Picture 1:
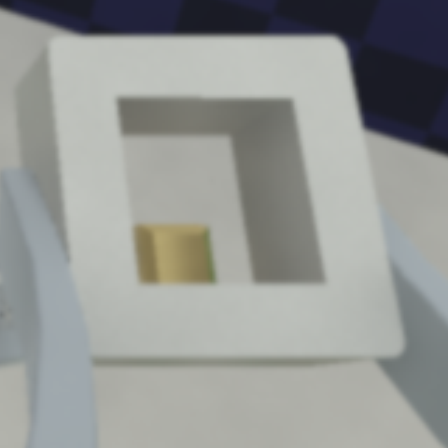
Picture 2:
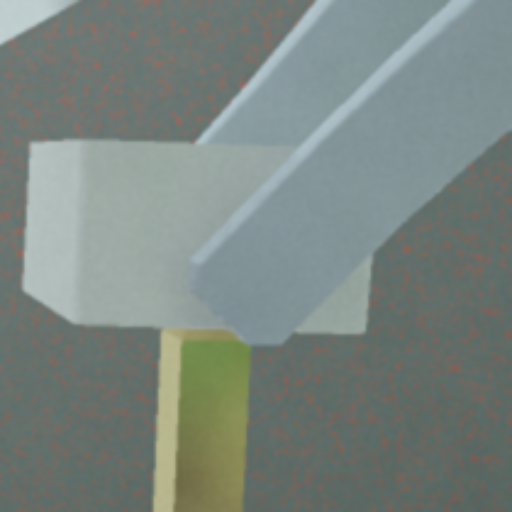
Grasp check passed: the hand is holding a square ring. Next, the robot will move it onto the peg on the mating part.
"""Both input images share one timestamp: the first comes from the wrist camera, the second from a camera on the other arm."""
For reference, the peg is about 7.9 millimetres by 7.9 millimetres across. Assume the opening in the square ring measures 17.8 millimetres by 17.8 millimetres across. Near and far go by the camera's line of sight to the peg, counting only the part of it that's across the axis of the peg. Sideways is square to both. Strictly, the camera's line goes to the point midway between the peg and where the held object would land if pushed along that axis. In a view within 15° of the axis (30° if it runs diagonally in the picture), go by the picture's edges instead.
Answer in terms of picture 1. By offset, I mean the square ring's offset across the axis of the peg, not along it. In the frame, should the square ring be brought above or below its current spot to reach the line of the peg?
Below

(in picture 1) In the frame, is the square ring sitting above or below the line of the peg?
Above
